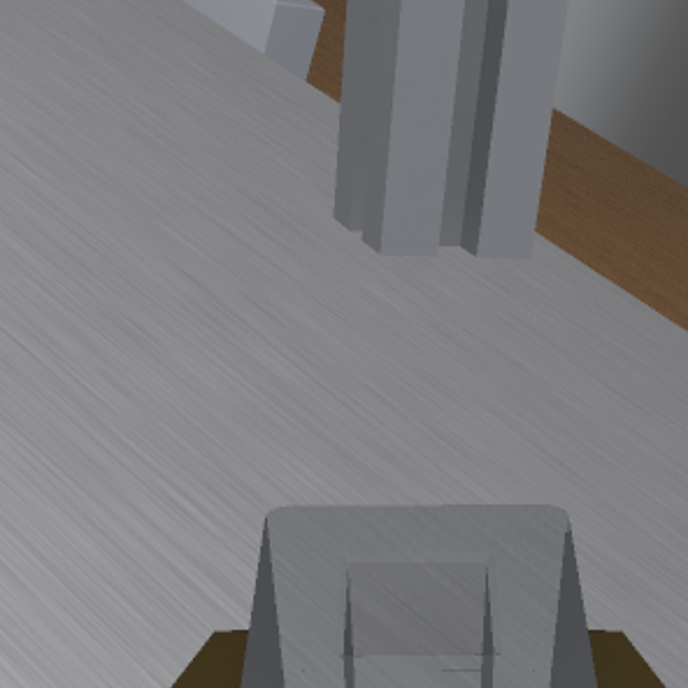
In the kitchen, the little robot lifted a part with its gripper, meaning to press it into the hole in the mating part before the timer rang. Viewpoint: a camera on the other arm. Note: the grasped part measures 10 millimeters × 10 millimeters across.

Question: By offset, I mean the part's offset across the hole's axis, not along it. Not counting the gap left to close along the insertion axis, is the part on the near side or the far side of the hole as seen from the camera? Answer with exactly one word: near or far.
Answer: far
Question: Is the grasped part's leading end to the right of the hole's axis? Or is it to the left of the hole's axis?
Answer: right
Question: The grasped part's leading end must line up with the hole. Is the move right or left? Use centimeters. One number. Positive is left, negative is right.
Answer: 0.1
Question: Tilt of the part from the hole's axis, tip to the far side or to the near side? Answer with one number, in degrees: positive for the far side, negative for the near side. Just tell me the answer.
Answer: -12
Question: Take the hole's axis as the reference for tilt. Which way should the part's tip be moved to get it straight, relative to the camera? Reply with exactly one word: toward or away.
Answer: away
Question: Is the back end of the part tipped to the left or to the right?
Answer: right
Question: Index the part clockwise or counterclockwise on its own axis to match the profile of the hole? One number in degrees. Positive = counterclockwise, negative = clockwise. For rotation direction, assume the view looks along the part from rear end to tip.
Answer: -19
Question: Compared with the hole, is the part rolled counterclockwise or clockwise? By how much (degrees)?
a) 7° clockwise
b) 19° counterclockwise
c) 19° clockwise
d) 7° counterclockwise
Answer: b
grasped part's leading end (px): (429, 238)
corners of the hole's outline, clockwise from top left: (348, 557), (486, 556), (494, 649), (342, 650)
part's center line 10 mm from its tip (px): (446, 66)
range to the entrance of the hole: 9.7 cm
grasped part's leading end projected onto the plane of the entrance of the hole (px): (427, 590)
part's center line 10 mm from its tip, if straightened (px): (430, 72)
